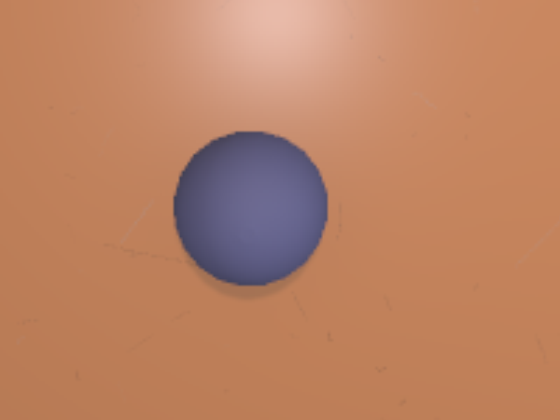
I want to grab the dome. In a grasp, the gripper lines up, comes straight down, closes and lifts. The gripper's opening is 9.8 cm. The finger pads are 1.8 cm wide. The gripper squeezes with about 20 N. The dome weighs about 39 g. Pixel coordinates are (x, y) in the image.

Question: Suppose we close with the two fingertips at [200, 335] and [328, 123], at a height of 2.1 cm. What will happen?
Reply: It slips out of the fingers as they lift.
